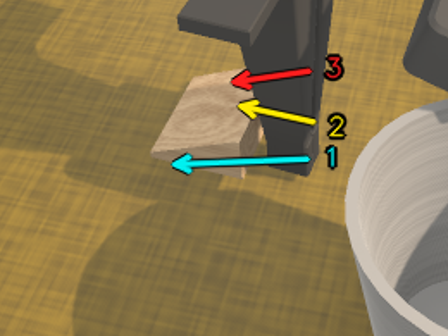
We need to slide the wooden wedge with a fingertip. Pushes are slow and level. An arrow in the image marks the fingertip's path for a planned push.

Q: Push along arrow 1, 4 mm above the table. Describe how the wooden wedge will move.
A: It slides, and turns clockwise by about 50° (seen from above).

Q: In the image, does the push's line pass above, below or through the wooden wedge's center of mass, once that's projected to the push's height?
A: Below it

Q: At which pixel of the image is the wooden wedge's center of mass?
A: (226, 117)

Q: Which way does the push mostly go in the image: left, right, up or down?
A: left
